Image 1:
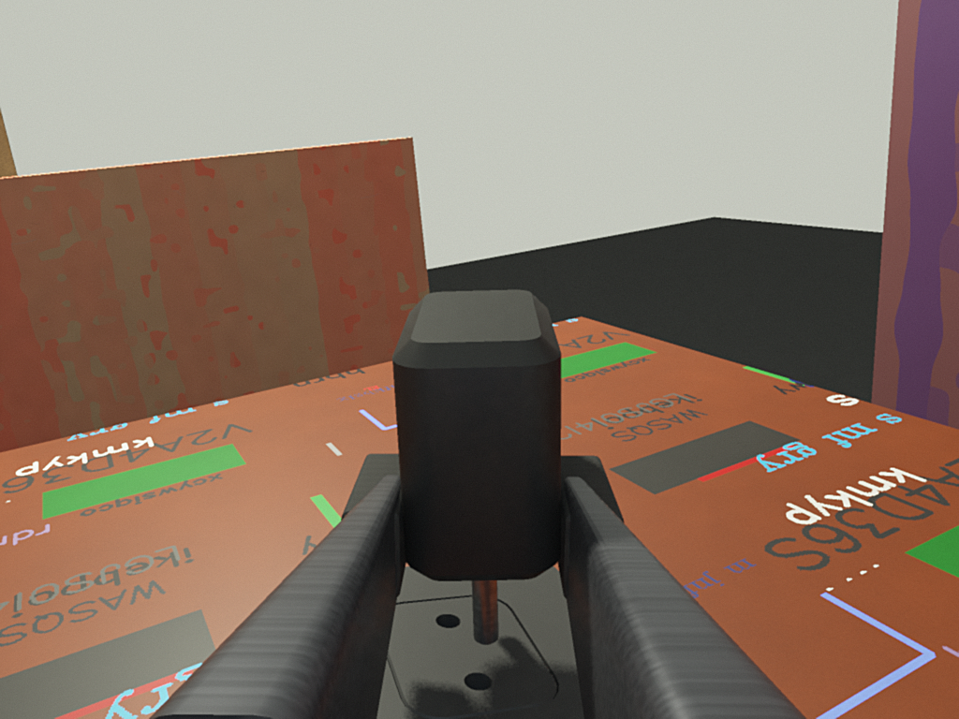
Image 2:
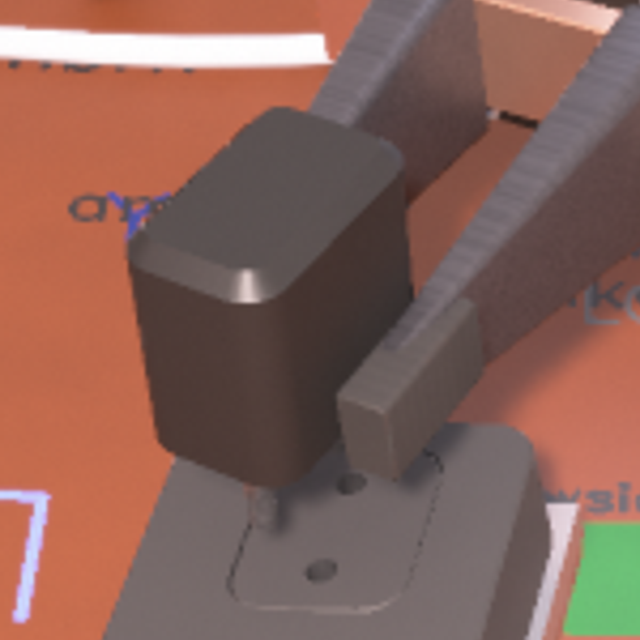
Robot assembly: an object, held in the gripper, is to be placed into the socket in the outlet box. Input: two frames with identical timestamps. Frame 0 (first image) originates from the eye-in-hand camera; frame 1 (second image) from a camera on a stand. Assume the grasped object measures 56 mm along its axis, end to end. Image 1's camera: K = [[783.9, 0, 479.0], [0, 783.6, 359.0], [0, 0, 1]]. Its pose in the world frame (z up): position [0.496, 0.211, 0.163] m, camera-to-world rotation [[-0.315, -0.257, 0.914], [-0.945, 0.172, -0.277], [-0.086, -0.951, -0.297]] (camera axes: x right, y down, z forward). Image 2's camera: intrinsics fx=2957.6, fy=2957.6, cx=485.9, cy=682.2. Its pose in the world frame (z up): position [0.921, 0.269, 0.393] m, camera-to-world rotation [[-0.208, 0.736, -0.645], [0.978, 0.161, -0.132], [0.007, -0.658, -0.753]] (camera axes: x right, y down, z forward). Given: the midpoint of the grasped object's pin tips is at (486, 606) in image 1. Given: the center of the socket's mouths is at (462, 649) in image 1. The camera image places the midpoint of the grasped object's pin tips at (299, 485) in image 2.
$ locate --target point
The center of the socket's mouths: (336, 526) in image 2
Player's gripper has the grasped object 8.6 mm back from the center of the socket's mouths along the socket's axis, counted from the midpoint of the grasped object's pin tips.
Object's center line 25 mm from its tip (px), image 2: (284, 359)
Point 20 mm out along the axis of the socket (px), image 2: (308, 430)
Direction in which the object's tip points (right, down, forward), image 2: [0.04, 0.68, 0.73]
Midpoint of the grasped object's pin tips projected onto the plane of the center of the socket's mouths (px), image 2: (311, 526)
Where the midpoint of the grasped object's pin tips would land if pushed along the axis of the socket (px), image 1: (482, 646)
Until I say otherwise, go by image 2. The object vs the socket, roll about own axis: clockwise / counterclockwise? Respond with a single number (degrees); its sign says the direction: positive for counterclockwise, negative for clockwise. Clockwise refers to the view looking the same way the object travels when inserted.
-19
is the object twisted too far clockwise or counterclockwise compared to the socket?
clockwise
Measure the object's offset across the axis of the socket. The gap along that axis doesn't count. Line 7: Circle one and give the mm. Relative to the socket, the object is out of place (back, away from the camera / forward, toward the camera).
Back, away from the camera, 1.7 mm
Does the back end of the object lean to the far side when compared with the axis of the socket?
No
